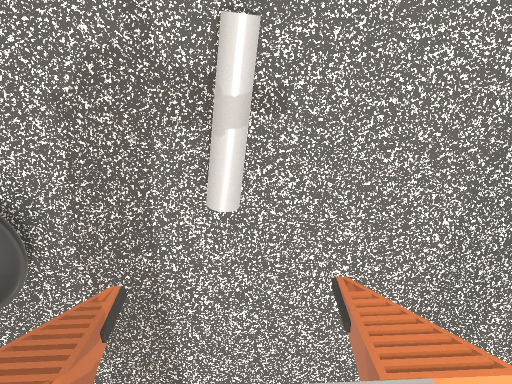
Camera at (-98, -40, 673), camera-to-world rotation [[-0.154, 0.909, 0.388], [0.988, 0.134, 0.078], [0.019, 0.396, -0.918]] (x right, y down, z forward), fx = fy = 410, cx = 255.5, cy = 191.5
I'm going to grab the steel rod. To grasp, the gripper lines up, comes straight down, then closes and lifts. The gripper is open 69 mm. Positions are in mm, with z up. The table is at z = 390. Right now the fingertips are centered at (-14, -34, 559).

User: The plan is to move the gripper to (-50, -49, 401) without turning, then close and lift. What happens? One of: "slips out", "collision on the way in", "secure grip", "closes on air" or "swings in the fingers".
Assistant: secure grip

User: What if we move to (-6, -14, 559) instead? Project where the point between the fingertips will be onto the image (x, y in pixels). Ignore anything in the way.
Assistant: (284, 311)

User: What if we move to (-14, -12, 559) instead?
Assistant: (292, 293)

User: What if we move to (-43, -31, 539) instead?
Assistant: (251, 186)

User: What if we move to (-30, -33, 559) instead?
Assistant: (238, 245)

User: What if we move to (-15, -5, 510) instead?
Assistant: (298, 226)

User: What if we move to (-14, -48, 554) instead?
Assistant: (188, 273)

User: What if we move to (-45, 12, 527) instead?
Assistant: (361, 185)
